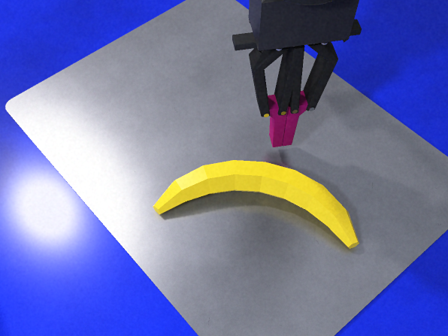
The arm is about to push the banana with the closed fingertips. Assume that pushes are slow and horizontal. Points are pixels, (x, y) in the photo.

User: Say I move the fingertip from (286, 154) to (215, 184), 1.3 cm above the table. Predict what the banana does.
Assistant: It slides, and turns counterclockwise by about 20° (seen from above).
